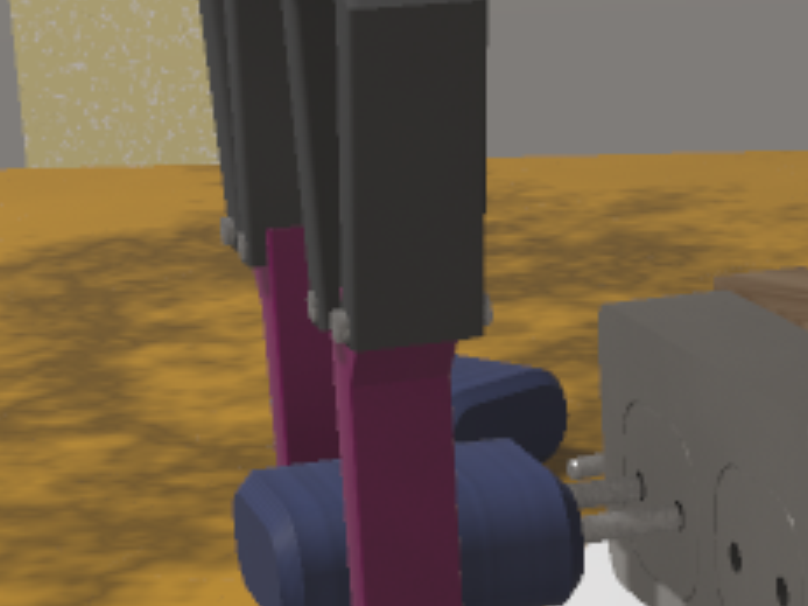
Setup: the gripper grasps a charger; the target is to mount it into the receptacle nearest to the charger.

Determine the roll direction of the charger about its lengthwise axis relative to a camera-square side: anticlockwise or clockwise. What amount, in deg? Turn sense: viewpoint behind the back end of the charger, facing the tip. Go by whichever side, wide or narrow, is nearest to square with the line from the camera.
Clockwise, 16.9°
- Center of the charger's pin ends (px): (658, 501)
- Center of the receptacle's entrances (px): (659, 500)
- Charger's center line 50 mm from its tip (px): (353, 545)
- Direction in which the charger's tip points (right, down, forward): [0.93, -0.13, 0.35]
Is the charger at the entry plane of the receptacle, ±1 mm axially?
Yes
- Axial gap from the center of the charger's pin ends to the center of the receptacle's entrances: 0.2 mm
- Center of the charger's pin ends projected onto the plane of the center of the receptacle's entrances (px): (659, 501)
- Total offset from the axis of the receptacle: 0.2 mm
